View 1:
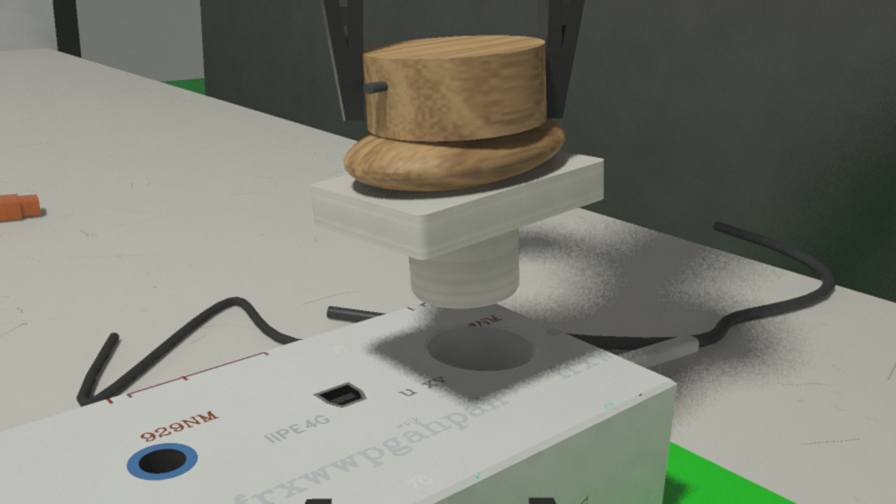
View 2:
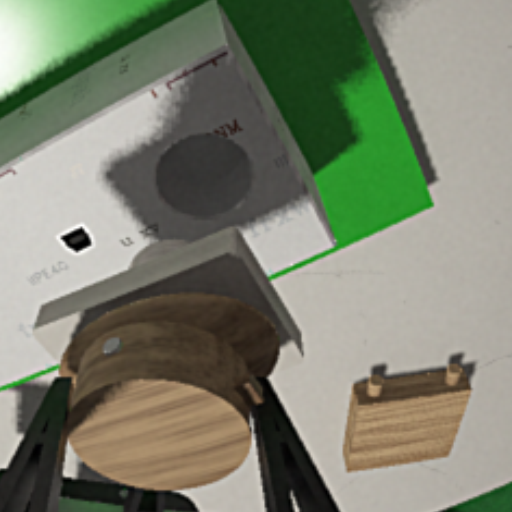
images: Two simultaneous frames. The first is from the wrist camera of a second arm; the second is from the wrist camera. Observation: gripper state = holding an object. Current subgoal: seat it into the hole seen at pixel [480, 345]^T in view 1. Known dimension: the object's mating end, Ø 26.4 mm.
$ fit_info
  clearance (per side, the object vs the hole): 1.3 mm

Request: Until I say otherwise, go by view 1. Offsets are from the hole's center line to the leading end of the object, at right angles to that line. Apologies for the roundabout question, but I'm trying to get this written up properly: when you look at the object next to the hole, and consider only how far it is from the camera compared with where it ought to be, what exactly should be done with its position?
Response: Move it farther from the camera
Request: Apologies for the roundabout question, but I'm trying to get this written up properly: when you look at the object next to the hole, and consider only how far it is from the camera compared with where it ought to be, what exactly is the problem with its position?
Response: It's too close to the camera
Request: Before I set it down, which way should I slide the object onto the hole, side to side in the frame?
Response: Right
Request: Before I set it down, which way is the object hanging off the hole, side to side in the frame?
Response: Left
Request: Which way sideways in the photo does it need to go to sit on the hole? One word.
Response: right
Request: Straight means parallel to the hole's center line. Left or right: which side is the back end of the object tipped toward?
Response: Left
